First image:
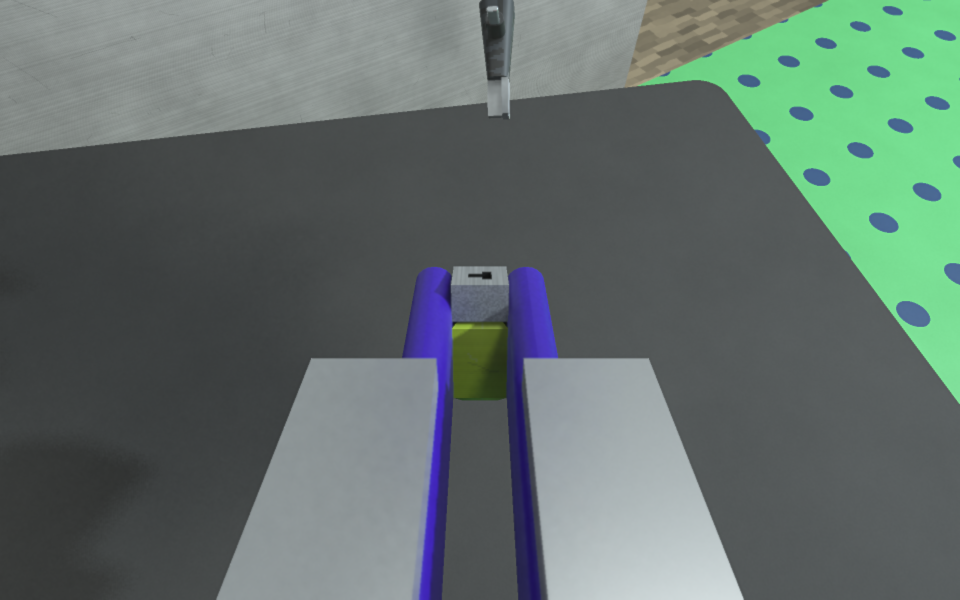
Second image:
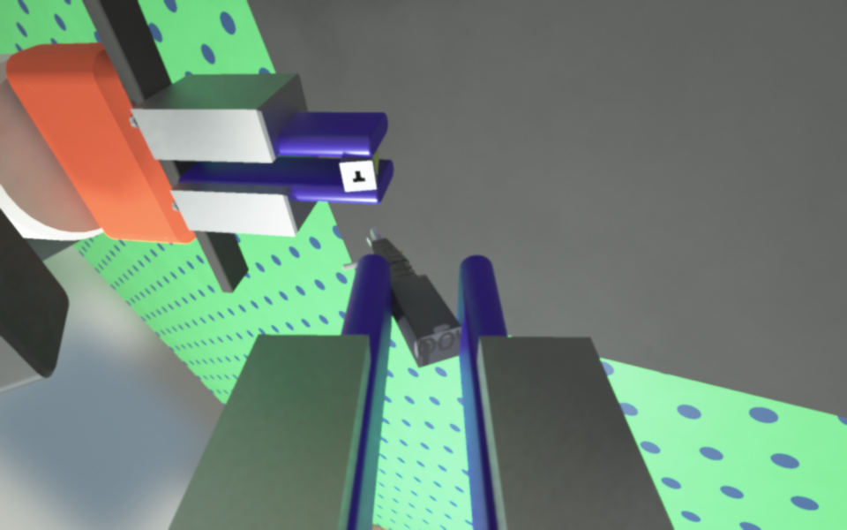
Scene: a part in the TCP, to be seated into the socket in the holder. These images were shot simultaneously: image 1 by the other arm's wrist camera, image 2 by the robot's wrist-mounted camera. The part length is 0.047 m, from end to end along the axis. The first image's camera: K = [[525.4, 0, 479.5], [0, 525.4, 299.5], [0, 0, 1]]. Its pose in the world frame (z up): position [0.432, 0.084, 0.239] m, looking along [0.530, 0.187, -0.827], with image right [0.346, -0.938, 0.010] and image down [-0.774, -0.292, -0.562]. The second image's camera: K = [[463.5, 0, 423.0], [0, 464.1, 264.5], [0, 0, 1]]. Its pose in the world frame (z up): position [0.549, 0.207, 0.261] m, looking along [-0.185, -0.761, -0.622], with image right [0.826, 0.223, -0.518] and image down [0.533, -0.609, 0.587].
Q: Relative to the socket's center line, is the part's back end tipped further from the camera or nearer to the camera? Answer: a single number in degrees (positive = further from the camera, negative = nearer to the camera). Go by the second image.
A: -6.1

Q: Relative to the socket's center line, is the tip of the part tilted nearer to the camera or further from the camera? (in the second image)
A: Further

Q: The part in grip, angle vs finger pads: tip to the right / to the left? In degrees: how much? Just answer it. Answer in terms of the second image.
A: Left, 22.8°

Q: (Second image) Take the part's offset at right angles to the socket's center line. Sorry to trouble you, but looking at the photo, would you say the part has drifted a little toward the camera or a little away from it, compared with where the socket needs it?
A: away
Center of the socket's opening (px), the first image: (479, 275)
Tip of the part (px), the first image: (498, 116)
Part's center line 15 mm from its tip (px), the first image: (497, 30)
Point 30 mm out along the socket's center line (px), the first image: (479, 104)
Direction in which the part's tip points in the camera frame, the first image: [0.01, 1.00, 0.03]
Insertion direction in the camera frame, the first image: [0.00, 0.92, 0.38]
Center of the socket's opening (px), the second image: (358, 176)
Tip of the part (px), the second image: (372, 233)
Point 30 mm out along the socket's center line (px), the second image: (350, 229)
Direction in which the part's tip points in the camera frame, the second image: [-0.38, -0.56, 0.73]
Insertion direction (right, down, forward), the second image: [-0.03, -0.64, 0.77]
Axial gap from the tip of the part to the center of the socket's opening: 27.8 mm
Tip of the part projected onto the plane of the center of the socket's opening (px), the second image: (377, 183)
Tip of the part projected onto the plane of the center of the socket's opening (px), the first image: (496, 265)

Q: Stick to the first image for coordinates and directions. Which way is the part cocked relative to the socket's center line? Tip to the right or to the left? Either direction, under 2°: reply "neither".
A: neither

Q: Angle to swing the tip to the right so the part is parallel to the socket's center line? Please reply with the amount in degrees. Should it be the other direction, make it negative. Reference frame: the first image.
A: -1.2
